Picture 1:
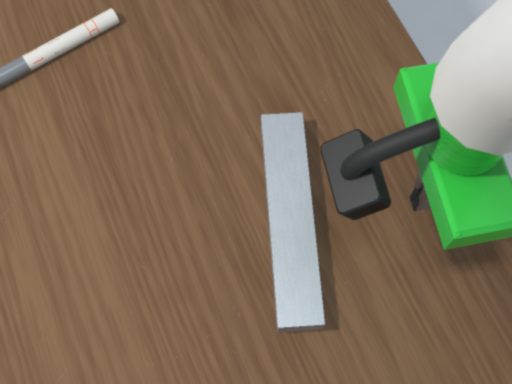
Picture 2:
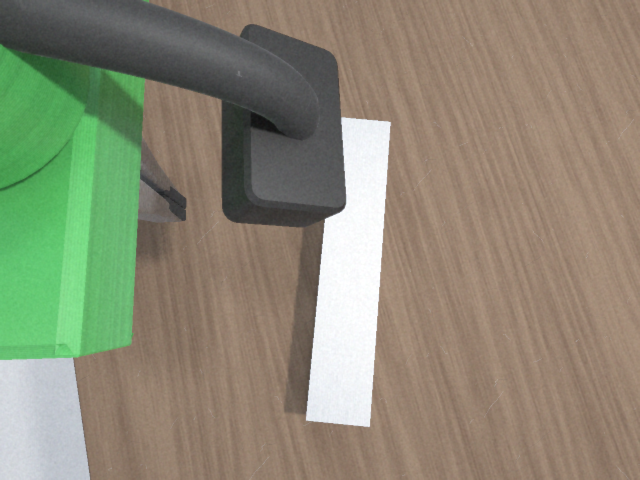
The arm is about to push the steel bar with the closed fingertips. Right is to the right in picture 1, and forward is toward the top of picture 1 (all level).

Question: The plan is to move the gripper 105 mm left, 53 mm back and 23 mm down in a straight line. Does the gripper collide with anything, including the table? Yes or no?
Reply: No
